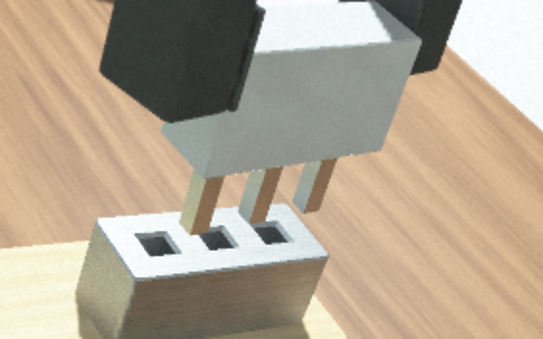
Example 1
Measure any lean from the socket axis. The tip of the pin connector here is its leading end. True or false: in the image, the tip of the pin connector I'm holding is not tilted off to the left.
True
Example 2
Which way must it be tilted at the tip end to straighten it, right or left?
left
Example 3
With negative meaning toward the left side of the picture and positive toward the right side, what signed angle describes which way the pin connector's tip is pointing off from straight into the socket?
+2°
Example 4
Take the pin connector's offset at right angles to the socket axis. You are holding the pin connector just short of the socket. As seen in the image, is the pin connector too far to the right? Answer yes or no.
Yes
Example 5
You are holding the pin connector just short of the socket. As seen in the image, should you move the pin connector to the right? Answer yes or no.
No
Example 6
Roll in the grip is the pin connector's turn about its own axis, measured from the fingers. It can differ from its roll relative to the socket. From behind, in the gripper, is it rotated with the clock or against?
with
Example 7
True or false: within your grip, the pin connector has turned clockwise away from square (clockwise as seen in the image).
True
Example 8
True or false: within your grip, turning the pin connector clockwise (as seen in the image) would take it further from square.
True
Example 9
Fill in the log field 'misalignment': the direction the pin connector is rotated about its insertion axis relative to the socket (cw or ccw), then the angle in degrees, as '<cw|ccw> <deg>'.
ccw 5
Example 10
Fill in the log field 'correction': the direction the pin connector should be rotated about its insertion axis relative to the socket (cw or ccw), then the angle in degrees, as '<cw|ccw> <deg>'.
cw 5
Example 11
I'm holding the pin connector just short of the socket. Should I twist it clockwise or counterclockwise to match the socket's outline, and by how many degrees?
Clockwise, 5 degrees.
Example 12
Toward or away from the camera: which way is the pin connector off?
Toward the camera
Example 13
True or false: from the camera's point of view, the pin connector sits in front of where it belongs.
True
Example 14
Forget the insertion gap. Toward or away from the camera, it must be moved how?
Away from the camera
